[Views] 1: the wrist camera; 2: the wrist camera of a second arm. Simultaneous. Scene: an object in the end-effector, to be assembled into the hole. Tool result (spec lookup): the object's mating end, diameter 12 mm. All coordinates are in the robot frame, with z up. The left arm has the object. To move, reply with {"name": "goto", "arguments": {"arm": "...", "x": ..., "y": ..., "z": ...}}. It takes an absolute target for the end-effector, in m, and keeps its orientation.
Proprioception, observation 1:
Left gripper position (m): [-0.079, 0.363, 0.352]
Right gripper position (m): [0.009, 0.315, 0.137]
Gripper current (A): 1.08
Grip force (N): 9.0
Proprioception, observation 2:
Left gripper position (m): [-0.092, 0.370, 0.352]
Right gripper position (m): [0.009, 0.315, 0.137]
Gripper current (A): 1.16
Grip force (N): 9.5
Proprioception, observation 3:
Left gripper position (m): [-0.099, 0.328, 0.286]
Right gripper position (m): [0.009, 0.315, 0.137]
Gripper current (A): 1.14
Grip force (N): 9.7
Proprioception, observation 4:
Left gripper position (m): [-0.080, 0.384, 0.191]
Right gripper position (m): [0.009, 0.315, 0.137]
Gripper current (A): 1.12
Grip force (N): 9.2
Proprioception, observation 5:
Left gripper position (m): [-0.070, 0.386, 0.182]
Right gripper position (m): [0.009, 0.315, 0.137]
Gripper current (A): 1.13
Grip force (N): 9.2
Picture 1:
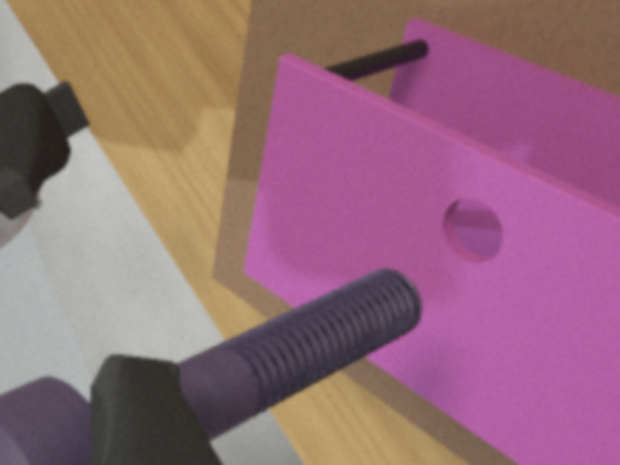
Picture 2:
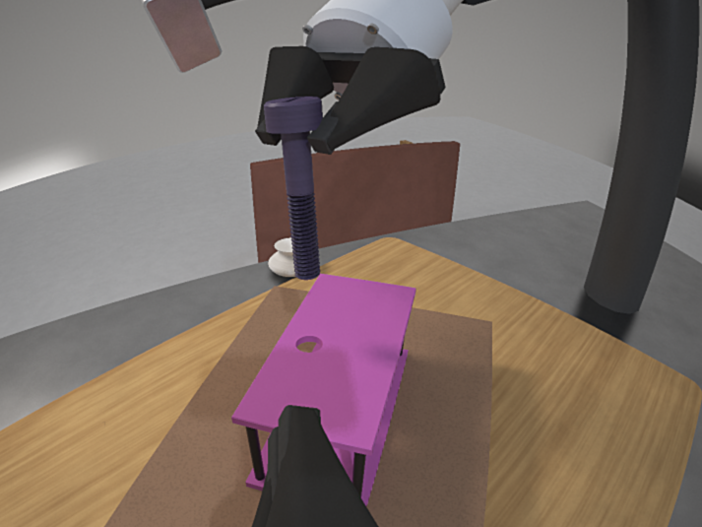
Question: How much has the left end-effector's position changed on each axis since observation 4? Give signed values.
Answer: [0.010, 0.002, -0.009]

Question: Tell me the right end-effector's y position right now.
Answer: 0.315

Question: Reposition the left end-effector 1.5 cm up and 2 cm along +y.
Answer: {"name": "goto", "arguments": {"arm": "left", "x": -0.070, "y": 0.406, "z": 0.197}}

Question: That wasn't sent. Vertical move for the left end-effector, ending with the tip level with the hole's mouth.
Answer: {"name": "goto", "arguments": {"arm": "left", "x": -0.070, "y": 0.386, "z": 0.148}}
